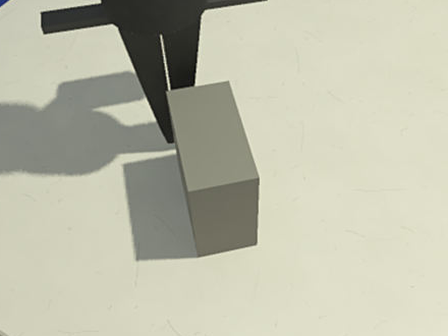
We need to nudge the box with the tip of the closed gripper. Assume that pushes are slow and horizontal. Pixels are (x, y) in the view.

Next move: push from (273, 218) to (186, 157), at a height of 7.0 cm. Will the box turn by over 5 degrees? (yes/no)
yes
